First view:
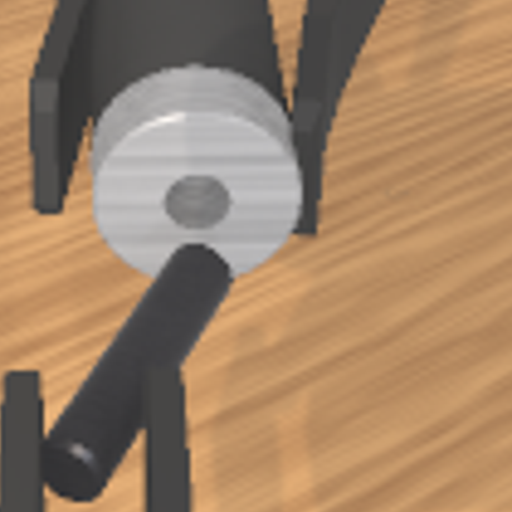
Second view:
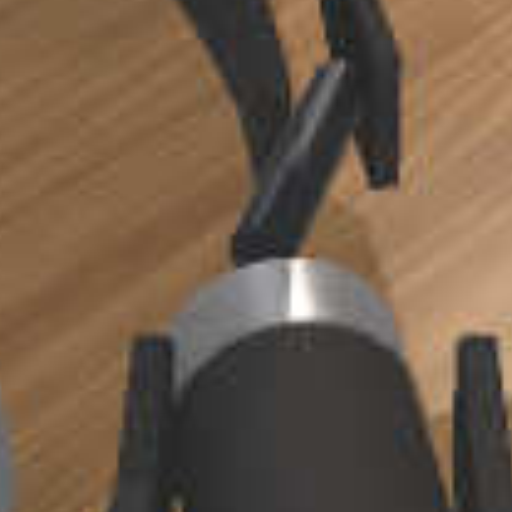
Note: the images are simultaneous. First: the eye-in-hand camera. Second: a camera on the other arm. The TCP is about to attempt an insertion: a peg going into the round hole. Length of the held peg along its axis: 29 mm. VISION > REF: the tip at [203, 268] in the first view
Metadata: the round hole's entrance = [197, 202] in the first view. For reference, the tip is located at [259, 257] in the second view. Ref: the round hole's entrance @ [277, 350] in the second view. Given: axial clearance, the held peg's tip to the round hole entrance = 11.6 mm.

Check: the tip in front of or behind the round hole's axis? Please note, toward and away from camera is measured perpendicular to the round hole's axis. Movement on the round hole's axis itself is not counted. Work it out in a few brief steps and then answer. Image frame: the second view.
The second view: tip at [259, 257], round hole at [277, 350]
The first view: tip at [203, 268], round hole at [197, 202]
Let g be the gap along the axis, d the offset away from the second view's camera, and s the offset to the right in the second view
s ≈ 0.3 mm
In the second view it looks 8.4 mm out along the axis: 0.66 g - 0.75 d = 8.4
In the first view it looks 6.0 mm out along the axis: 0.59 g + 0.78 d - 0.21 s = 6.0
Solving: g = 11.6 mm, d = -1.0 mm
Answer: In front
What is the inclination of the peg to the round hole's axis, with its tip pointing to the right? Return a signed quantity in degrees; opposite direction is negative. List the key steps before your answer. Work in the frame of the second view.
Tip at [259, 257]
20 mm back along its center line: [318, 134]
If it were straight, that would be at [230, 133]
The difference has a component of 85.5 px to the right
At about 10.16 px/mm, that's 85.5 / 10.16 = 8.4 mm
Its back end leans asin(8.4 / 20) = 25° that way, so its tip points to the left
Answer: -25
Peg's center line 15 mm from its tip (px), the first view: [137, 367]
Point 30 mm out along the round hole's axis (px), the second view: [231, 151]
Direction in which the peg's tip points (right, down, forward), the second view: [-0.27, 0.47, -0.84]
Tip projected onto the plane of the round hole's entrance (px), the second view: [279, 341]
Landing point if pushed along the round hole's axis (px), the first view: [196, 193]
